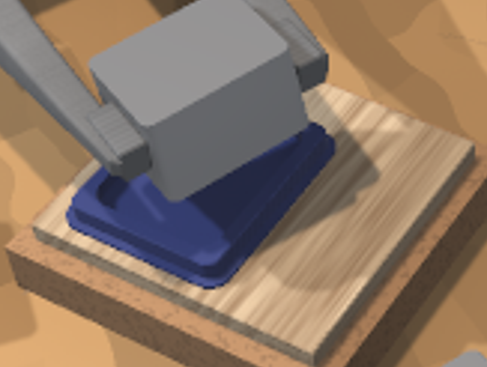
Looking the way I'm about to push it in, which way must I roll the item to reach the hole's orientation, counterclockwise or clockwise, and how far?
Counterclockwise, 25°.

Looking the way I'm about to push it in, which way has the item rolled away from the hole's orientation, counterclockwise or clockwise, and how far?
Clockwise, 25°.

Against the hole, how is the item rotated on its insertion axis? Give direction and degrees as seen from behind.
Clockwise 25°

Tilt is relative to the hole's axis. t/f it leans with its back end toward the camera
false

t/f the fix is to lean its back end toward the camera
true

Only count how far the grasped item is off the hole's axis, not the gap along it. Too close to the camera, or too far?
Too close.

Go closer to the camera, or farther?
Farther.

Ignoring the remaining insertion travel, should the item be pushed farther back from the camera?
Yes.

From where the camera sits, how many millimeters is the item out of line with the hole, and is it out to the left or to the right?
4.1 mm, to the right

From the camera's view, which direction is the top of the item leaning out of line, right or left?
Left
